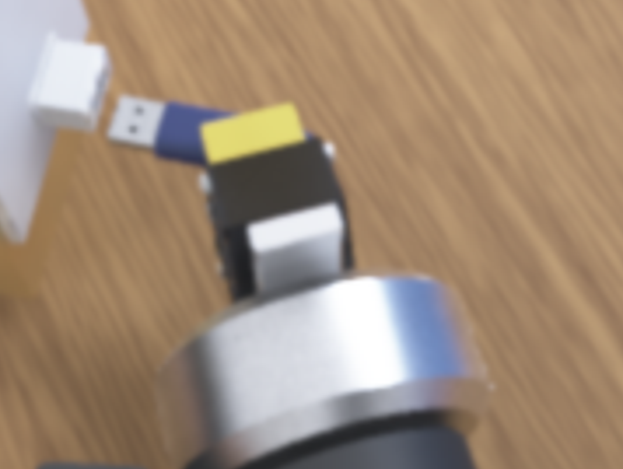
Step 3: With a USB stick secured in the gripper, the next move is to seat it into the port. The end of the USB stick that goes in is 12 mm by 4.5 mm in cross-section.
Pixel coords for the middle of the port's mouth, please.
(99, 89)

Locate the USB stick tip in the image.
(115, 119)

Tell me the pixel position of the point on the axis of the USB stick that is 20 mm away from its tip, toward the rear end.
(192, 135)

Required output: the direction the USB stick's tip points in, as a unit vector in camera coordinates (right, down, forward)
[-0.98, -0.19, 0.10]

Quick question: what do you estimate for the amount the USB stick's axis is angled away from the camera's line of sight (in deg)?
75.0°

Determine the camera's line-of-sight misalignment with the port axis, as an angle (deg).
75.0°

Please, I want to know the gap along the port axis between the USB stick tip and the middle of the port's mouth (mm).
7.0 mm

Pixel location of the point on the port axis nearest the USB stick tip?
(126, 93)

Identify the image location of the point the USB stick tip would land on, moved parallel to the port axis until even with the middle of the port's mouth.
(88, 115)

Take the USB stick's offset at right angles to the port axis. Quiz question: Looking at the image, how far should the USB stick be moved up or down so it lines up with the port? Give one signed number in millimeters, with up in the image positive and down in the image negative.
+7.0 mm

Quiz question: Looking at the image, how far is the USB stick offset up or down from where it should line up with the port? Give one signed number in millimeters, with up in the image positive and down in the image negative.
-7.0 mm

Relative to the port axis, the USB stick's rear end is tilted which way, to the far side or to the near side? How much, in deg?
near side, 0.9°

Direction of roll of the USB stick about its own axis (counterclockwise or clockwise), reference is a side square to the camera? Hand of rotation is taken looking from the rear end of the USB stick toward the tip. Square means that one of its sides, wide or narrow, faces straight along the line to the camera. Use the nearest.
clockwise

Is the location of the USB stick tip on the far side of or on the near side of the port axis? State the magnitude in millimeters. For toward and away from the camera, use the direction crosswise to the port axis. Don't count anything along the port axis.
Can't tell exactly from this view: probably between 11.0 mm to the near side and 3.0 mm to the far side. A closer look or another angle would help.

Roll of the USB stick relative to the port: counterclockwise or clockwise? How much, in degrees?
Unclear from this view: probably between 6.0° clockwise and 28.0° counterclockwise. I'd look again from closer, or from another side.

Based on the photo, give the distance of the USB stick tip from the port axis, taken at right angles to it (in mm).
10.2 mm
